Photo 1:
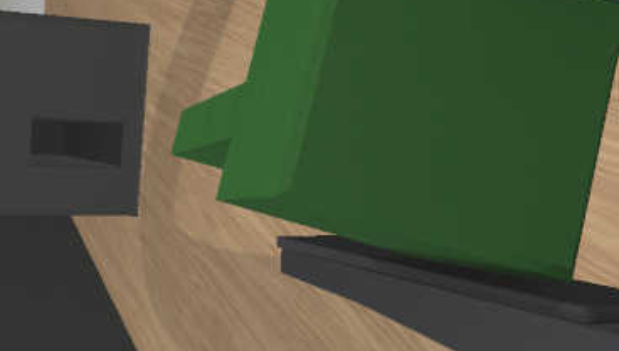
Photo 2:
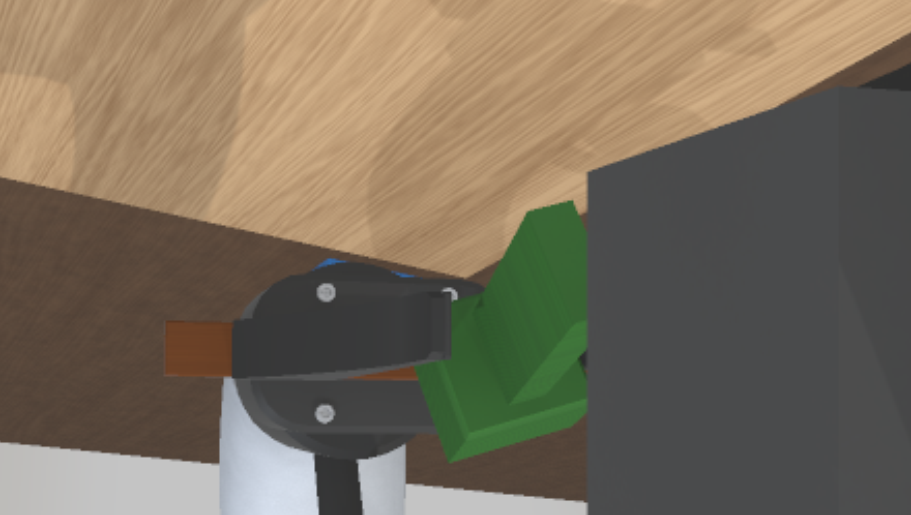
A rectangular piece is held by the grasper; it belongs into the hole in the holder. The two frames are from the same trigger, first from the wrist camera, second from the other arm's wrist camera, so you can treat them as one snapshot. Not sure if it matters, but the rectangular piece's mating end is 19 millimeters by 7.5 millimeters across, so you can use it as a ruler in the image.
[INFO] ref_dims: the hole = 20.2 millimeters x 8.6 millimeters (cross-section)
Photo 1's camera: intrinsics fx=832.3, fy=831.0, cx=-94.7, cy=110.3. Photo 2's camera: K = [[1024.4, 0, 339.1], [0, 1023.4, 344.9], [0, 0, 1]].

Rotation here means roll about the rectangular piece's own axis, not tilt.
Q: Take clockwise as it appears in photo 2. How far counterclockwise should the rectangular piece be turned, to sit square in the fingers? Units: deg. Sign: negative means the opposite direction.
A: -15
